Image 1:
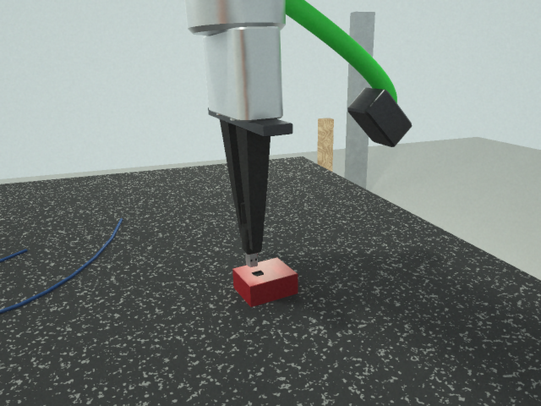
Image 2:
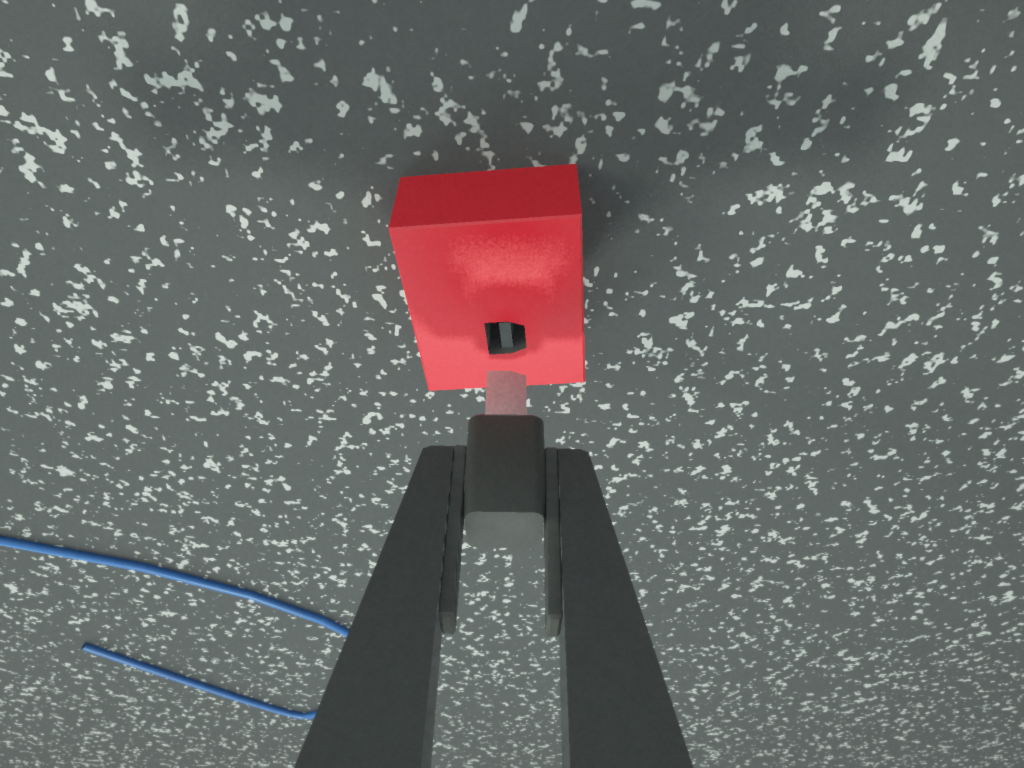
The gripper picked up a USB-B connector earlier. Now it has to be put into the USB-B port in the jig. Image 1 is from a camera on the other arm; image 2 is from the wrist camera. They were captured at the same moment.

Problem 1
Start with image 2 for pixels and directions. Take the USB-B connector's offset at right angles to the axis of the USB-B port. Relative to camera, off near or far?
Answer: Far
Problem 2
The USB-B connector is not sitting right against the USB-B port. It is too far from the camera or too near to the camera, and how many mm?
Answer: Too far from the camera, by 4.4 mm.
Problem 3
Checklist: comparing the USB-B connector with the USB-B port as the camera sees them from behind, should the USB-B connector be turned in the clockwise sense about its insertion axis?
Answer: No
